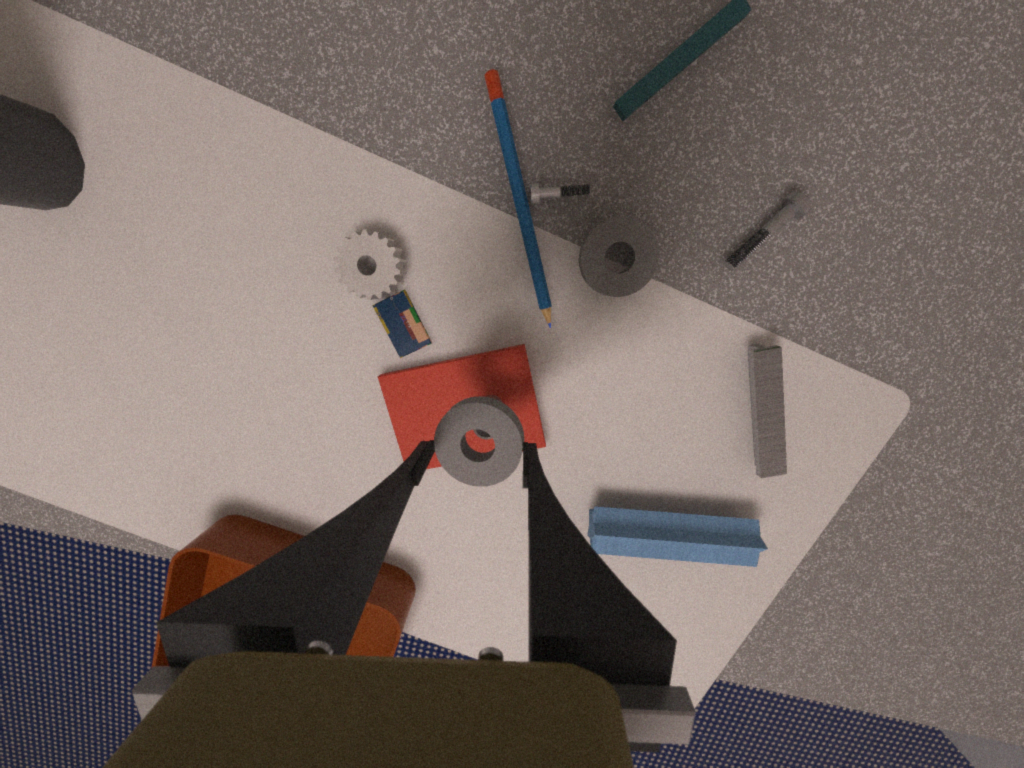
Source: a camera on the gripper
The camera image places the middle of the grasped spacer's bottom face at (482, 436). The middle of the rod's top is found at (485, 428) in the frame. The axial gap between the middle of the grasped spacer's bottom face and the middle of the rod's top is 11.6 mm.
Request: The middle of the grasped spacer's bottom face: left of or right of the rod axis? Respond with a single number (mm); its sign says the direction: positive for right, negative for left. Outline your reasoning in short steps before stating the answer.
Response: Leading end at (482, 436), rod at (485, 428)
Gap along the axis ≈ 11.6 mm
Pushed straight on, it lands at (484, 429)
Its miss has a component of 1.1 px left
Scale that way ≈ 1.79 px/mm
Offset = 1.1 / 1.79 = 0.6 mm
Answer: -0.6
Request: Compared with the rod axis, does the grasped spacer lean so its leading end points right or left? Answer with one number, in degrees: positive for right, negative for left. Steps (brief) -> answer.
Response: Leading end at (482, 436)
10 mm back along its center line: (478, 444)
If it were straight, that would be at (480, 444)
The difference has a component of 1.7 px left
At about 1.97 px/mm, that's 1.7 / 1.97 = 0.9 mm
Its tail end leans asin(0.9 / 10) = 5° that way, so its leading end points right
Answer: +5
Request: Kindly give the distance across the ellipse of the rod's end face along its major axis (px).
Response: 20
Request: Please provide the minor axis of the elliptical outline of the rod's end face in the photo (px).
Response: 19
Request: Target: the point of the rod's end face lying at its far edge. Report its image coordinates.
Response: (483, 437)
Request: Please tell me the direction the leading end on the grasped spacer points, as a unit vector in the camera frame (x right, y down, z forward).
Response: [0.12, -0.25, 0.96]
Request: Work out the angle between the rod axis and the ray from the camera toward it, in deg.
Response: 22
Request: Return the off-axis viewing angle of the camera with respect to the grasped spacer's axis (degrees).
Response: 25
